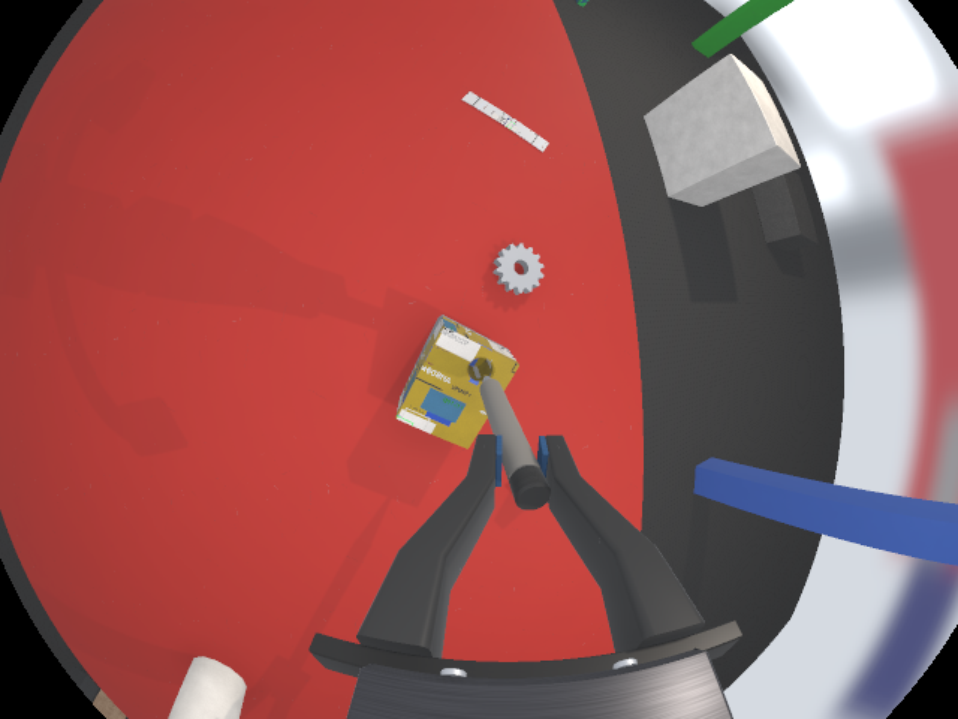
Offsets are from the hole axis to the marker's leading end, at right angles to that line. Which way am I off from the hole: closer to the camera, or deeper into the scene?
Deeper into the scene.
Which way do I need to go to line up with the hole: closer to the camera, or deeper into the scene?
Closer to the camera.
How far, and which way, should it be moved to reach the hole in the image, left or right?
1.9 mm left
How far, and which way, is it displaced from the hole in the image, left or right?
1.9 mm right
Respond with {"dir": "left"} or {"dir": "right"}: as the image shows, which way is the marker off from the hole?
{"dir": "right"}
